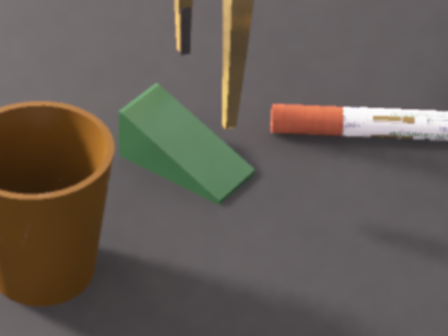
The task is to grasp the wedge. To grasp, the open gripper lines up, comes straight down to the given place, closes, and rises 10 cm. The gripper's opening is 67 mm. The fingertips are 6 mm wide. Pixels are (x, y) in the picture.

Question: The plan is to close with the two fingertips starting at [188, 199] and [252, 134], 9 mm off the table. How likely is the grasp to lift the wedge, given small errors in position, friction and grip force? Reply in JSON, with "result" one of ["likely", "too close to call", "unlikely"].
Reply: {"result": "too close to call"}
